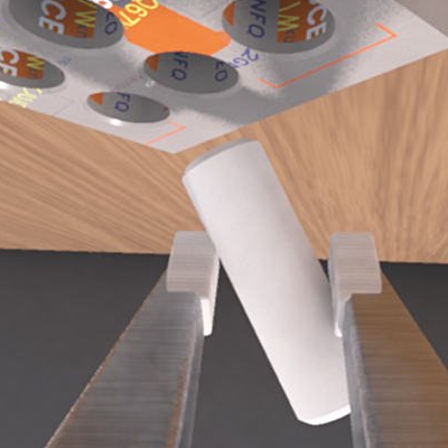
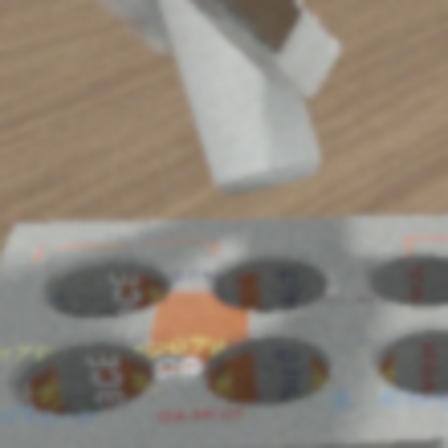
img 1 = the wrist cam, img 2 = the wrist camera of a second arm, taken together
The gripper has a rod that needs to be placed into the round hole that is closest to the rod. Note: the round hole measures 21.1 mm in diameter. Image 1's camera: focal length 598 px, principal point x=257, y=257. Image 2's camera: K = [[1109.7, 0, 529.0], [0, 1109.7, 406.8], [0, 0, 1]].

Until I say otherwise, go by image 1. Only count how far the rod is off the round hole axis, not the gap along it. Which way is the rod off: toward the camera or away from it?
Away from the camera, 6.4 mm.
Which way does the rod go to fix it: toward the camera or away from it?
Toward the camera, 6.4 mm.
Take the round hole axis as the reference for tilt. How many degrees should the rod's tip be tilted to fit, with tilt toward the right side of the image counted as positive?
31°
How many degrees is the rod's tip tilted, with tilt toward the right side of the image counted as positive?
-31°
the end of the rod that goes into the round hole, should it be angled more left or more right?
right
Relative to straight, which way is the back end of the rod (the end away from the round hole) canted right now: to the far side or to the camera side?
Far side
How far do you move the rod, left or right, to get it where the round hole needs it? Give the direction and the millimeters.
7.5 mm left
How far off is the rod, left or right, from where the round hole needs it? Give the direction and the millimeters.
7.5 mm right
